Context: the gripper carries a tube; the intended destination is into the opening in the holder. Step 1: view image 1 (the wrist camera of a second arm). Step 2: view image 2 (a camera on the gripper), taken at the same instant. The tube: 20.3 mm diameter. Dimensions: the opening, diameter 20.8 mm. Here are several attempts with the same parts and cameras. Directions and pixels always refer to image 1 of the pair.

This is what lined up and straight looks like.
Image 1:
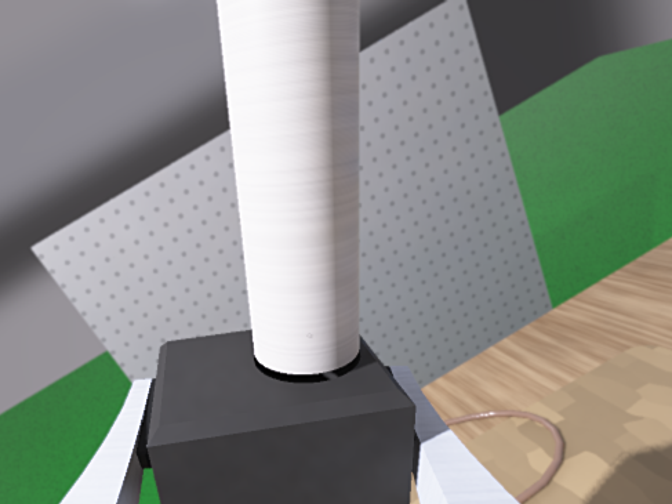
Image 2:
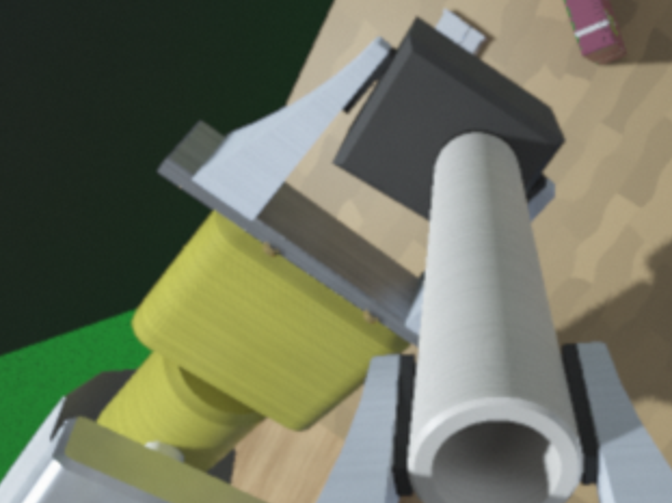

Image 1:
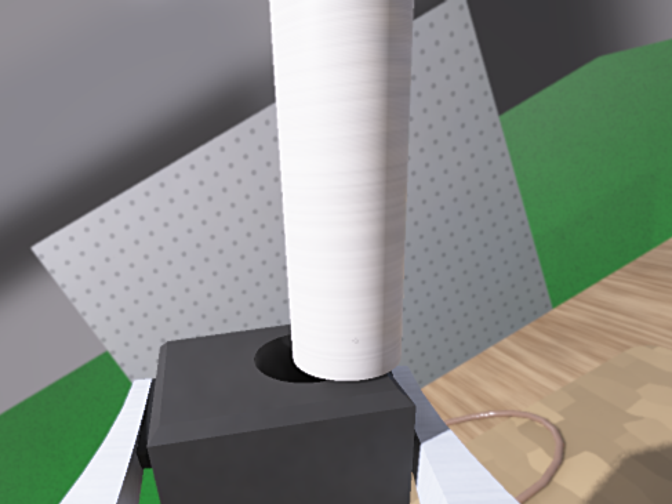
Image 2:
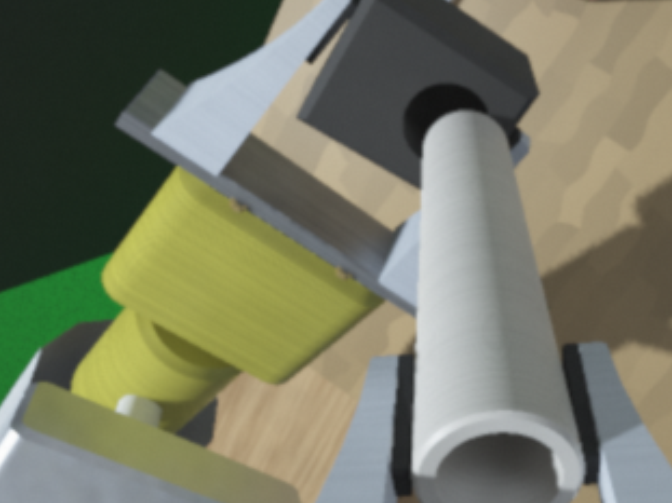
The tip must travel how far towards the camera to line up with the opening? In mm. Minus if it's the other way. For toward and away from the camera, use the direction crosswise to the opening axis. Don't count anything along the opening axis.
-0.9

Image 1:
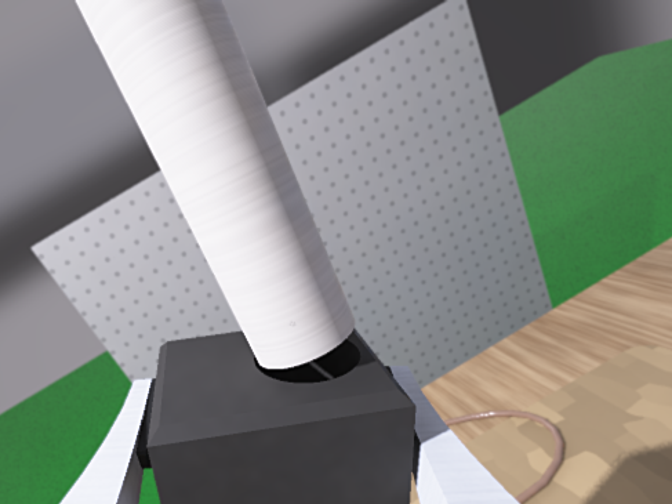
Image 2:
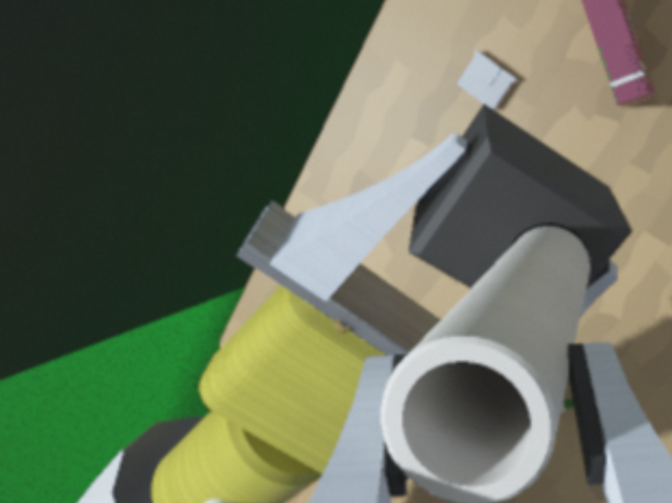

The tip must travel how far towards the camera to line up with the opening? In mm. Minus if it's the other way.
-0.1

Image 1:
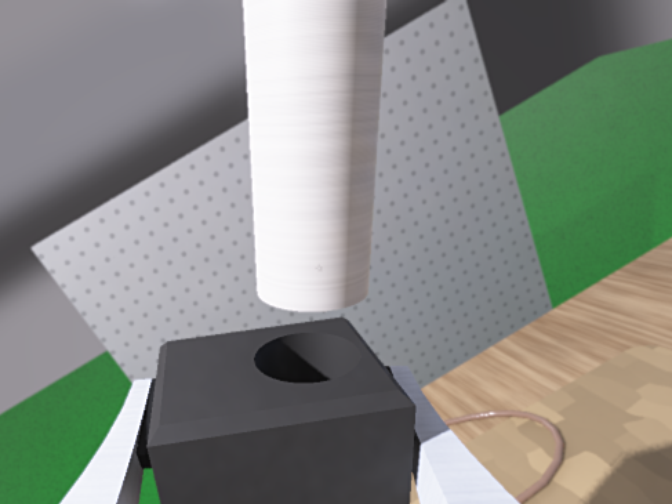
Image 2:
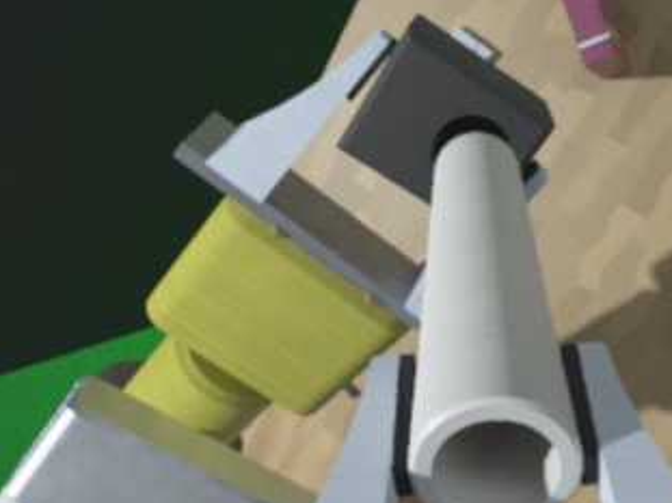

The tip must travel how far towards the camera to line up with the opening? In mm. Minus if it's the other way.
0.4
